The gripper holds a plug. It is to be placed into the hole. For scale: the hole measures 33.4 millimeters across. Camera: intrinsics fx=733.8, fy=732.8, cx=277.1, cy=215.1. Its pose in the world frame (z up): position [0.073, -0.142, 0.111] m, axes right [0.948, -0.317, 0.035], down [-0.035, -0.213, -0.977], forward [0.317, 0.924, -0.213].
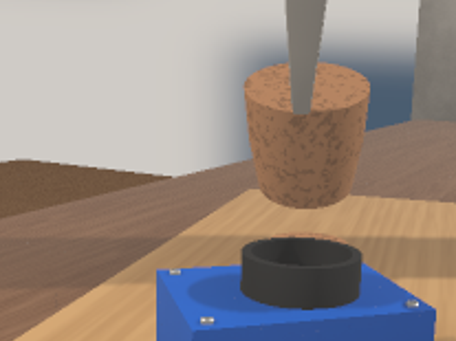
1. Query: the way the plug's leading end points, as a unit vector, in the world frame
[0.15, 0.33, -0.93]
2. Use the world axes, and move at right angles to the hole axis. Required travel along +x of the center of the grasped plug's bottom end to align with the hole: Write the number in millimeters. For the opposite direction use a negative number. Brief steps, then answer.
Move right ≈ -0.2 mm, along [0.93, -0.36, 0.00]
Move farther from the camera ≈ 17.2 mm, along [0.36, 0.93, 0.00]
x: -0.2 × 0.93 + 17.2 × 0.36 = 6.0 mm
Answer: 6.0
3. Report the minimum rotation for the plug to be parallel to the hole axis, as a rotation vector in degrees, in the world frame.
[-19, 9, 0]
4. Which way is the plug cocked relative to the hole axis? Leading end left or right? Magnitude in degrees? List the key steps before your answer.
Leading end at (305, 184)
20 mm back along its center line: (306, 123)
If it were straight, that would be at (308, 116)
The difference has a component of 1.7 px left
At about 3.49 px/mm, that's 1.7 / 3.49 = 0.5 mm
Its tail end leans asin(0.5 / 20) = 1° that way, so its leading end points right
Answer: right, 1°
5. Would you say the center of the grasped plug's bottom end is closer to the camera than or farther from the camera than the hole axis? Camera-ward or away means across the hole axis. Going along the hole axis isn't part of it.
closer
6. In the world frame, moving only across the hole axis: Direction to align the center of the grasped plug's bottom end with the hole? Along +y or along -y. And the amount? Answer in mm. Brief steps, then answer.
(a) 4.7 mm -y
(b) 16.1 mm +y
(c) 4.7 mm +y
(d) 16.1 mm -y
Move right ≈ -0.2 mm, along [0.93, -0.36, 0.00]
Move farther from the camera ≈ 17.2 mm, along [0.36, 0.93, 0.00]
y: -0.2 × -0.36 + 17.2 × 0.93 = 16.1 mm
Answer: b
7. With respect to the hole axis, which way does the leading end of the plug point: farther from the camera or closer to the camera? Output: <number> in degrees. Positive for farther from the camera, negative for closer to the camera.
21
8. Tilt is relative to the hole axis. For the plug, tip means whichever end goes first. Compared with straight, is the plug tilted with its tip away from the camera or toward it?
It's tilted with its tip away from the camera.
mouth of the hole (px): (301, 251)
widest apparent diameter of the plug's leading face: 92 px
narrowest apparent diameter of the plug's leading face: 47 px
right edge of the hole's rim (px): (352, 253)
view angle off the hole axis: 75°
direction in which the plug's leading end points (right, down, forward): [0.01, 0.84, 0.55]
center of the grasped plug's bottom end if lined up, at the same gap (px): (305, 175)
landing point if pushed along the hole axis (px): (301, 266)
